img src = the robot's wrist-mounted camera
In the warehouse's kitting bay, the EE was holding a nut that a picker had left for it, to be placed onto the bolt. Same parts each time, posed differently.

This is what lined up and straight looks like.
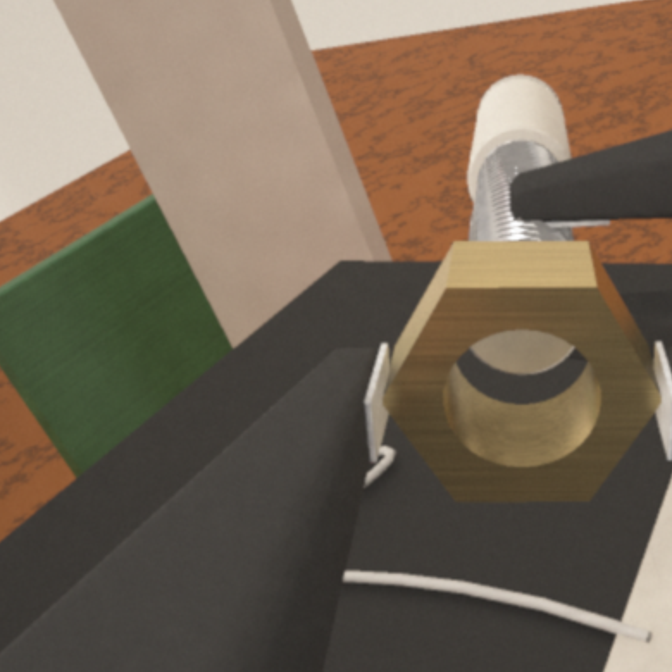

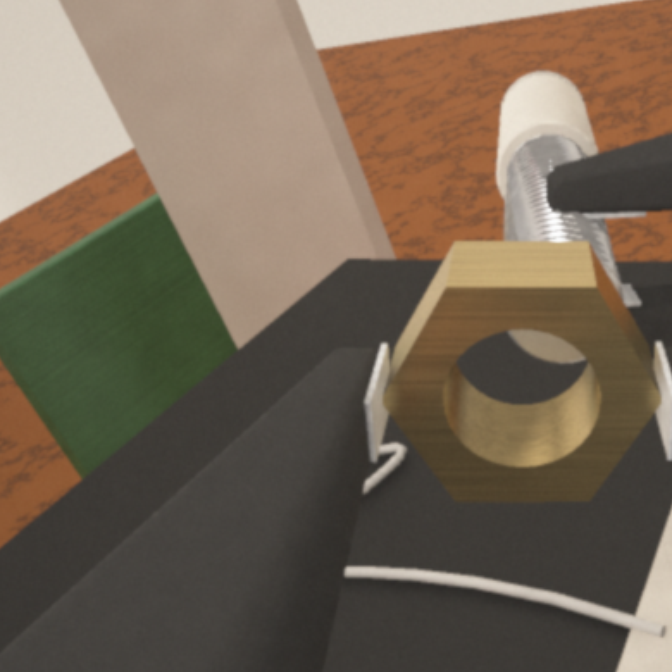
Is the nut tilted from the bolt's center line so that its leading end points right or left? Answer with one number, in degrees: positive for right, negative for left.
0

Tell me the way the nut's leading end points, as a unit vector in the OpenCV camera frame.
[-0.01, -0.46, 0.89]

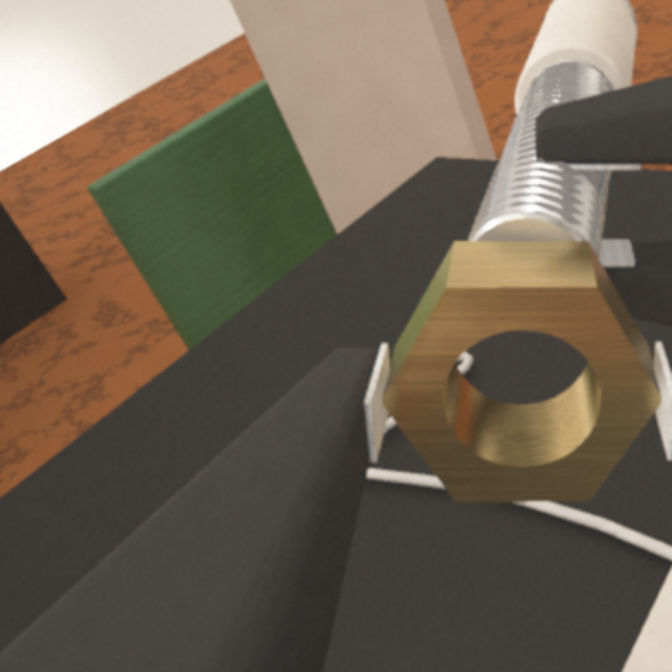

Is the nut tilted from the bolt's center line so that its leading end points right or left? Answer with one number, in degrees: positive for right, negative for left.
-6

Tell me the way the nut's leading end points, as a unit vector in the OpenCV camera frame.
[-0.01, -0.47, 0.88]

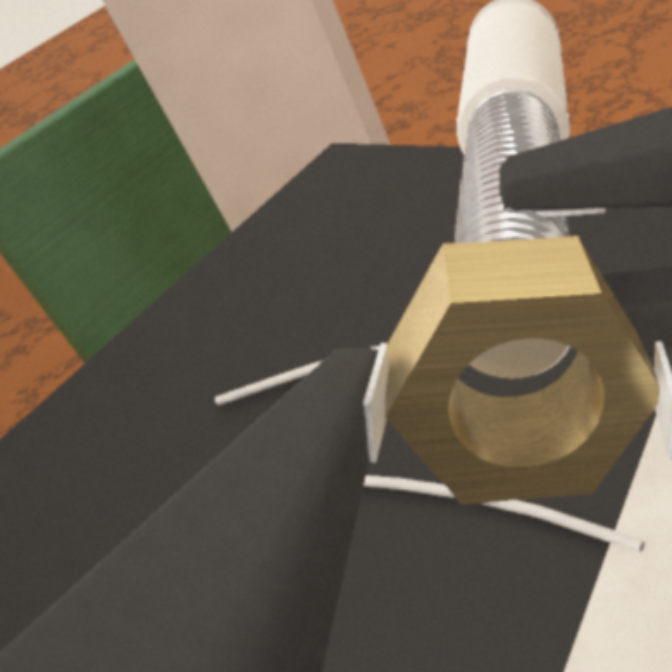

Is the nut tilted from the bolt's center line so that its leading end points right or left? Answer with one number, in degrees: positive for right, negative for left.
-7

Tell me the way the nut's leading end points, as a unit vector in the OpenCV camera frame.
[-0.14, -0.54, 0.83]

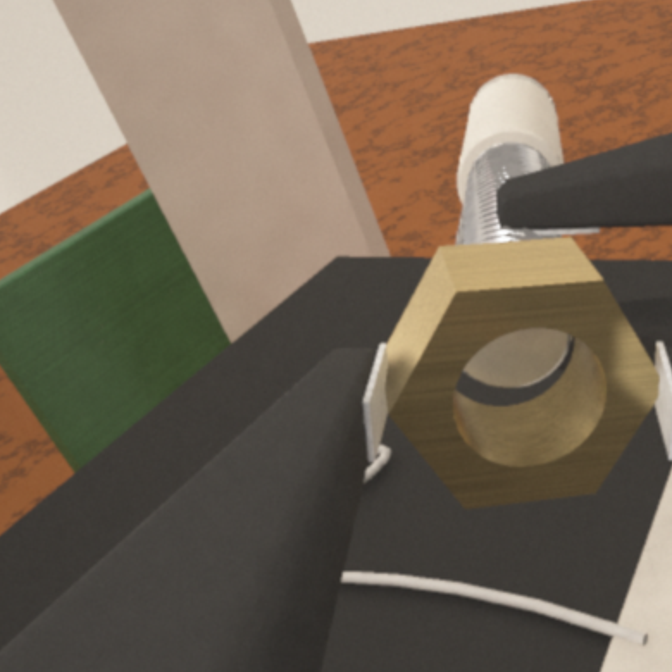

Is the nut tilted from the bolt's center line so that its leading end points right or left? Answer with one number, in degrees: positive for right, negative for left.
-11

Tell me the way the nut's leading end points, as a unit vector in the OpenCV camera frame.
[-0.21, -0.45, 0.87]

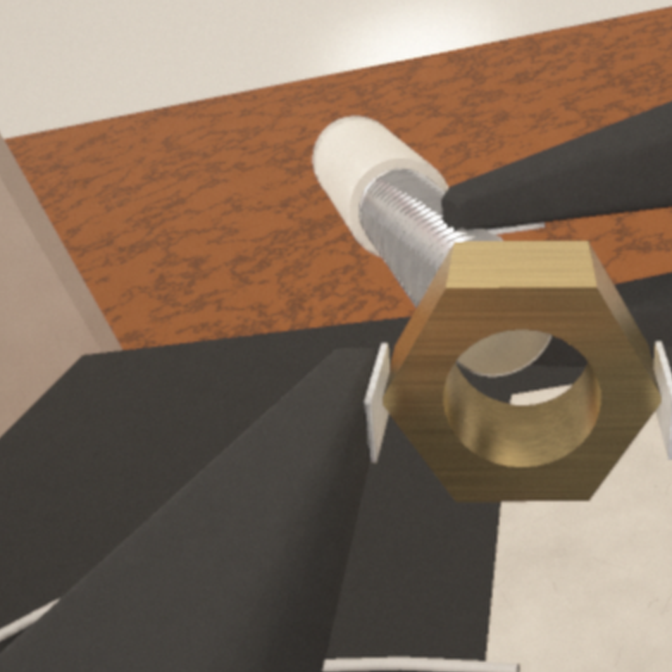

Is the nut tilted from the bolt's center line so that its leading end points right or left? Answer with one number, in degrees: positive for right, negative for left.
+18

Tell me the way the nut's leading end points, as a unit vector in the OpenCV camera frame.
[-0.01, -0.47, 0.88]

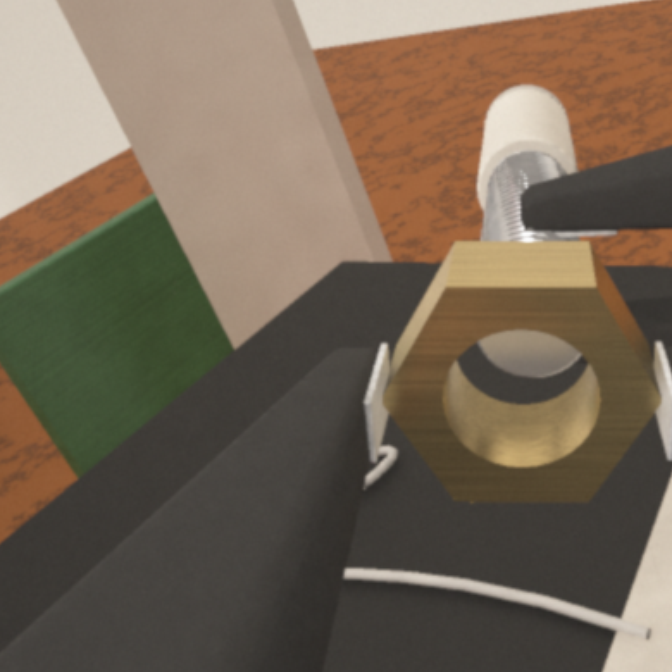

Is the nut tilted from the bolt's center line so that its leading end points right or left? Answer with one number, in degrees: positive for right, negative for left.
+1

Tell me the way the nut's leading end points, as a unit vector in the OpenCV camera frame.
[0.00, -0.47, 0.89]

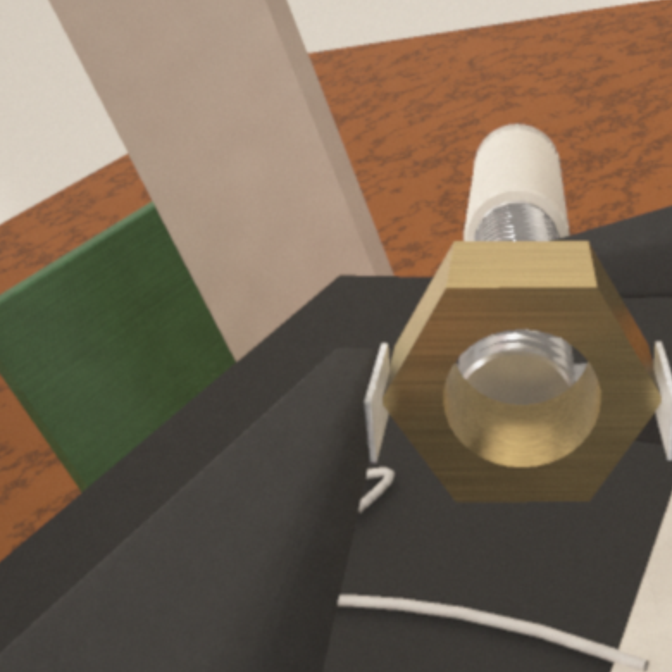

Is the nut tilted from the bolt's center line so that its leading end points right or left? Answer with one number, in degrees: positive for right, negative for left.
0

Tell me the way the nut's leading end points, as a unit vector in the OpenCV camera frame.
[-0.01, -0.47, 0.88]
